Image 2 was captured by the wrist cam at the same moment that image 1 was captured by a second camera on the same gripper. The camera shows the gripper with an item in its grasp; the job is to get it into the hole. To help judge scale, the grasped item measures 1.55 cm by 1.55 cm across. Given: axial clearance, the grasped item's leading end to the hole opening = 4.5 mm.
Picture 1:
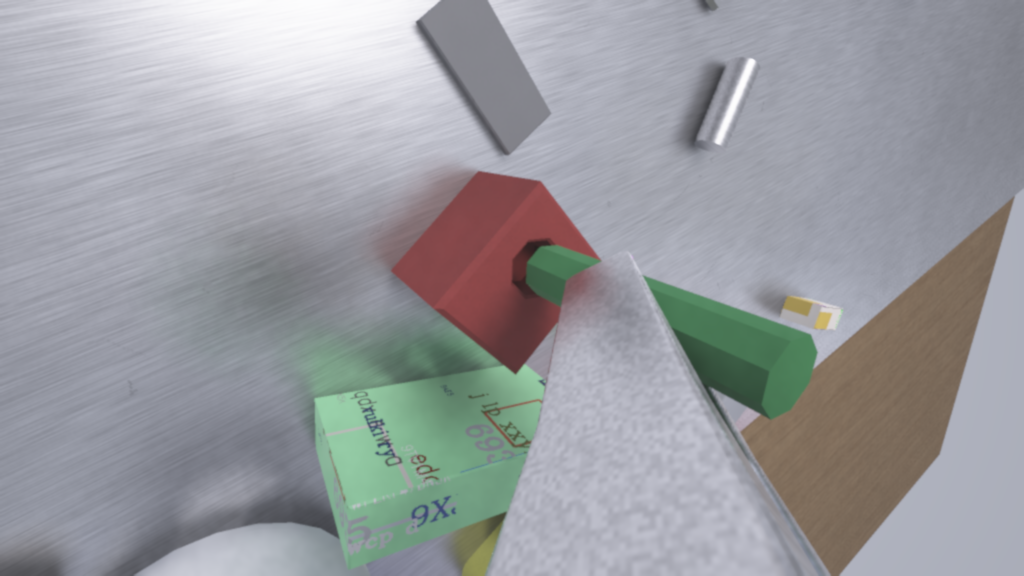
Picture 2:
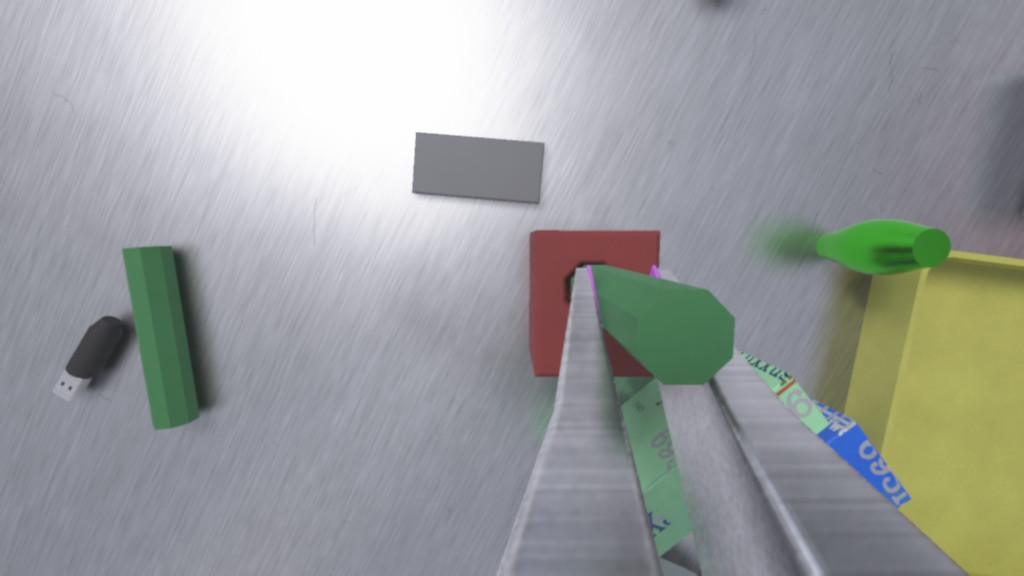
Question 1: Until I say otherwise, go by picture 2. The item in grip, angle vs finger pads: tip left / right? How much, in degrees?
0°
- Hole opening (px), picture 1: (537, 268)
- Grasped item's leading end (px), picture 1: (547, 270)
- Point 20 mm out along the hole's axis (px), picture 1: (576, 286)
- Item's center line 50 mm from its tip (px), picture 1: (676, 326)
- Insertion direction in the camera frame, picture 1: [-0.51, -0.29, 0.81]
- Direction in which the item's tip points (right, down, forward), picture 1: [-0.51, -0.29, 0.81]
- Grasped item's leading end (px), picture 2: (594, 288)
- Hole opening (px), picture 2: (592, 289)
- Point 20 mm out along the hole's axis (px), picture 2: (605, 296)
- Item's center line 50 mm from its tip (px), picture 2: (639, 312)
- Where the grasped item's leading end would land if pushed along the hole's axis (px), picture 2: (591, 287)
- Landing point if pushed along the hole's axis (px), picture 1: (539, 266)

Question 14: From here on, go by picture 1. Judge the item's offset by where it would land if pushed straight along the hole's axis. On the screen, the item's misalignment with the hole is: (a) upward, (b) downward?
(a) upward

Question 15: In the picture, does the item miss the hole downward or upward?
It misses upward in the picture.
